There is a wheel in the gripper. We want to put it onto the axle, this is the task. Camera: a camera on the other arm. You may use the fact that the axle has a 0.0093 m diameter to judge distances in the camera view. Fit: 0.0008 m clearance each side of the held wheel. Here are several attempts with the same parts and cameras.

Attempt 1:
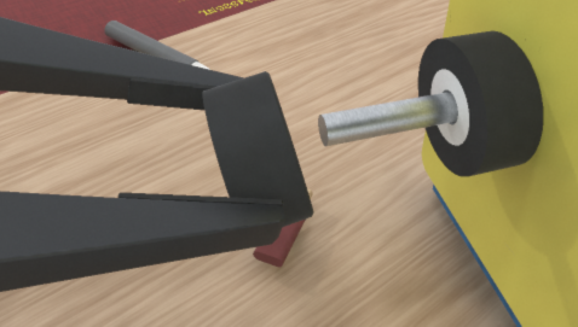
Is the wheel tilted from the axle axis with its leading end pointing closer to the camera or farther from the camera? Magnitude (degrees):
Closer, 11°

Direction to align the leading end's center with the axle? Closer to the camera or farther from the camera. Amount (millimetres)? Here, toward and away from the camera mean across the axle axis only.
Closer, 2 mm

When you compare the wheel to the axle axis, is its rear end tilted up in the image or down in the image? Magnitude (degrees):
Down, 8°

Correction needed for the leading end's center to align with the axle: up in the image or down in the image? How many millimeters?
Up, 1 mm

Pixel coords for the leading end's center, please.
(290, 141)

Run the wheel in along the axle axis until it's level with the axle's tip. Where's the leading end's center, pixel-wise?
(322, 135)

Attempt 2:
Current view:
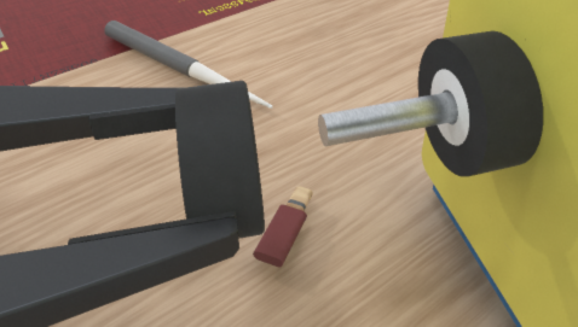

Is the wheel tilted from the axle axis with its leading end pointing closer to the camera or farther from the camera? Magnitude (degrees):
Closer, 7°

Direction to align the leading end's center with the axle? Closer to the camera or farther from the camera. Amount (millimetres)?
Closer, 3 mm

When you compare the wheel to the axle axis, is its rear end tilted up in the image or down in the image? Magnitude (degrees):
Up, 2°

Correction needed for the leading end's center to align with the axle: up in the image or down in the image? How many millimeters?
Up, 3 mm

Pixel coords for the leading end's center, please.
(254, 155)

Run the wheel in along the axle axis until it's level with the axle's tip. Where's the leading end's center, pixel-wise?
(322, 142)

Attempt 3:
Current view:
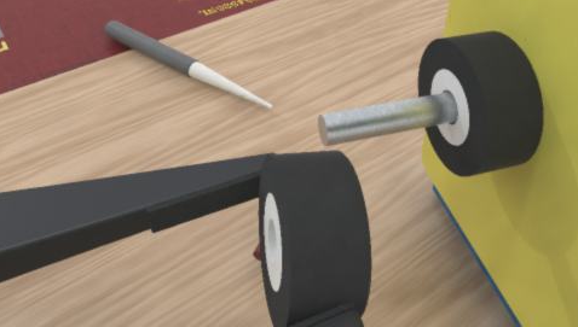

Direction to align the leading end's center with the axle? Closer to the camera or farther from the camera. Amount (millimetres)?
Farther, 11 mm

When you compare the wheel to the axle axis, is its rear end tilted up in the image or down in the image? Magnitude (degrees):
Up, 7°

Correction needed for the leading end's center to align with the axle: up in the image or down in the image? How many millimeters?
Up, 28 mm

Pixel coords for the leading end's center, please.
(344, 233)

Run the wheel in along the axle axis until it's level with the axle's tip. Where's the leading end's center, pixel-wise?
(354, 231)

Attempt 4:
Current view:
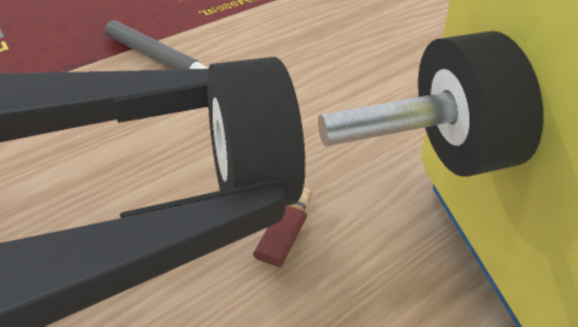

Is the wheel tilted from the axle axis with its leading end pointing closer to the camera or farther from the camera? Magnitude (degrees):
Farther, 1°

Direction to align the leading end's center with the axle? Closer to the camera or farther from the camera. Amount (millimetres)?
Closer, 5 mm

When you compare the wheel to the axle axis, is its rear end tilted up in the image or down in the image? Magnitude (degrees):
Up, 1°

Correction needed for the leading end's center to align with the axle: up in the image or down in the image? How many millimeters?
Down, 2 mm

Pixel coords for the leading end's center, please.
(284, 129)

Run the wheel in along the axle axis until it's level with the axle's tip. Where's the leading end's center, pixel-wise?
(317, 123)

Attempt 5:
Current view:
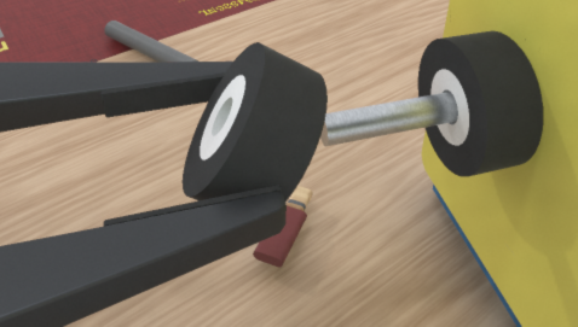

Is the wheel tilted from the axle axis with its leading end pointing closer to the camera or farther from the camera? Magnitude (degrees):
Farther, 14°

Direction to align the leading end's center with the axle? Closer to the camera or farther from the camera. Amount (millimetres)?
Farther, 7 mm

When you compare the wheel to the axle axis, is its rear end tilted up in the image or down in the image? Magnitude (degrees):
Up, 32°

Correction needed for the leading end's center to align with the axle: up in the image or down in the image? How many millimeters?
Up, 2 mm

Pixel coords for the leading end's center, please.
(284, 144)

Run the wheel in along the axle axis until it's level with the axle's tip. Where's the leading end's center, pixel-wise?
(330, 135)

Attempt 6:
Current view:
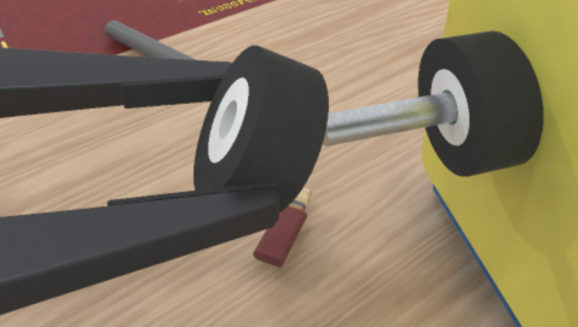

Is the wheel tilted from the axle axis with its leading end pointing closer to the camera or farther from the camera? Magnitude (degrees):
Farther, 15°

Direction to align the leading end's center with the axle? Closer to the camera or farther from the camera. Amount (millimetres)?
Farther, 1 mm

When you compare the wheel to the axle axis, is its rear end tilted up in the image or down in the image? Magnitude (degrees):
Up, 26°

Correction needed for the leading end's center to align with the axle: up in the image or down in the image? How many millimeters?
Up, 1 mm

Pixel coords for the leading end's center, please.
(289, 140)

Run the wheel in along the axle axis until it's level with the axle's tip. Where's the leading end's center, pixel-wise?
(324, 133)

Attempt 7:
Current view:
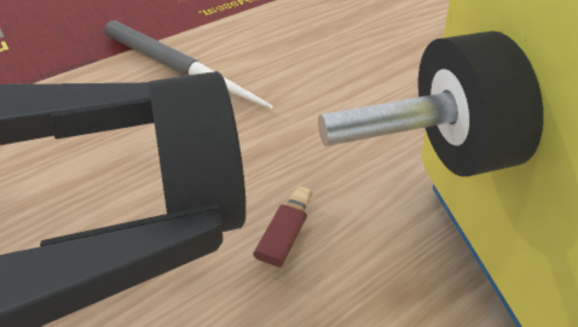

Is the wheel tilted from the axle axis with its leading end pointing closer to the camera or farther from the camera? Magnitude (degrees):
0°

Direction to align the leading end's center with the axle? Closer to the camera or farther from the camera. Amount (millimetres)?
0 mm

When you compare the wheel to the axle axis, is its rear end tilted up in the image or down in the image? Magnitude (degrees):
0°

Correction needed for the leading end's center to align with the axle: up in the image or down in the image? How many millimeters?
0 mm

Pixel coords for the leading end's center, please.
(230, 147)

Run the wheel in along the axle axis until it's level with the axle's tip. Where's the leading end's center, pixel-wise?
(322, 130)

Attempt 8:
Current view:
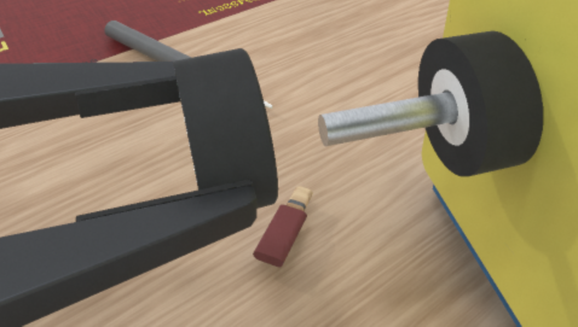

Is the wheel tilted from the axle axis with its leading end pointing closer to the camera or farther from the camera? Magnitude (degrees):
Closer, 3°

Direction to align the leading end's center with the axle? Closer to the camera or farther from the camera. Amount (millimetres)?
Farther, 5 mm

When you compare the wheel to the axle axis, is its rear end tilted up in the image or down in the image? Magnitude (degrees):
Down, 3°

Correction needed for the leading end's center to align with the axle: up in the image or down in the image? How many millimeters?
Down, 5 mm

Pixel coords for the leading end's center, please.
(258, 124)

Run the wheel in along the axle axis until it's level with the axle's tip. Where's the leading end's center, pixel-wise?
(324, 112)
